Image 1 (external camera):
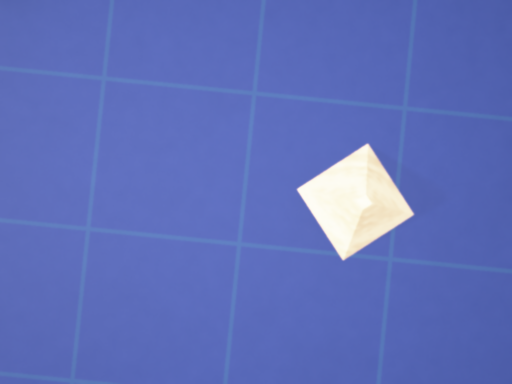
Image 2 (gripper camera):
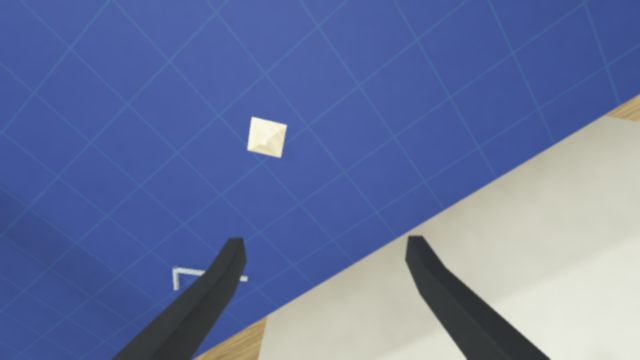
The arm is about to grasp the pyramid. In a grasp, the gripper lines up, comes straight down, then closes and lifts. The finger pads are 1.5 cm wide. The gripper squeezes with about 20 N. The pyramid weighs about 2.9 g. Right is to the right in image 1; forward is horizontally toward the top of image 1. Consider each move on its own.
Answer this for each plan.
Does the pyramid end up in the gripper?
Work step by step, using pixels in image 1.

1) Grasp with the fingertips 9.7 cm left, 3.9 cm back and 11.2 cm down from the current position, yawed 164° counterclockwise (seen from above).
Open fingertips: (131, 326) and (335, 199)
Their height above the table: 0.8 cm
Way in: a finger hits the pyramid at (369, 205).
Answer: No

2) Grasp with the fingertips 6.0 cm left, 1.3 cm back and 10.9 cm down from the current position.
Open fingertips: (259, 277) and (424, 98)
Their height above the table: 1.1 cm
Way in: clear.
The fingers overlap it by 0.3 cm from their tips.
They meet a corner or a slope.
That's too steep for friction to hold.
Answer: No
